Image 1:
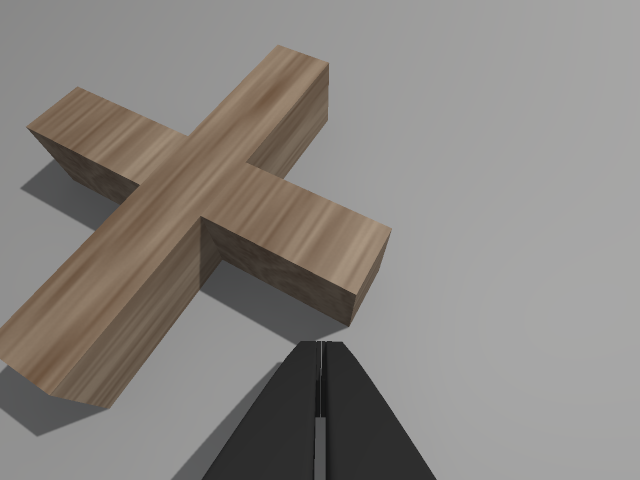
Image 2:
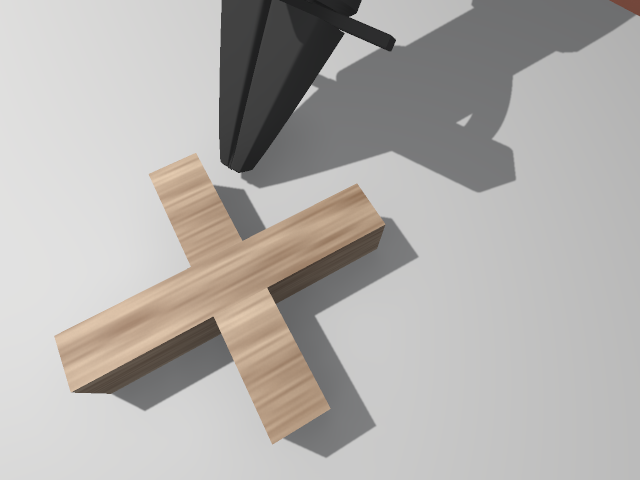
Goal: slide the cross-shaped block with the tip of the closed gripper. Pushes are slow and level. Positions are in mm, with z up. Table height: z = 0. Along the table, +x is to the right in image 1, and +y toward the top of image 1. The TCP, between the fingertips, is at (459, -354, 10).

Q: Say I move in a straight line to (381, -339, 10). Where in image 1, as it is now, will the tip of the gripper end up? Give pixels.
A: (106, 313)

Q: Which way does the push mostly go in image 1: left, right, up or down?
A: left

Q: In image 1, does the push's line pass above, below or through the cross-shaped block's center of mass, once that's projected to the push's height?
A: Below it

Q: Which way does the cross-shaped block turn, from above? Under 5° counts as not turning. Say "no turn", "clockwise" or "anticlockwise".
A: clockwise

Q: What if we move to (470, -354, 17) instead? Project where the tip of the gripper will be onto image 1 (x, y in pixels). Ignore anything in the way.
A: (353, 352)

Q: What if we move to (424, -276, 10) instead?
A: (241, 176)

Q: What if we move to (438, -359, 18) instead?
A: (253, 366)

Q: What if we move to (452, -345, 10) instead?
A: (300, 331)
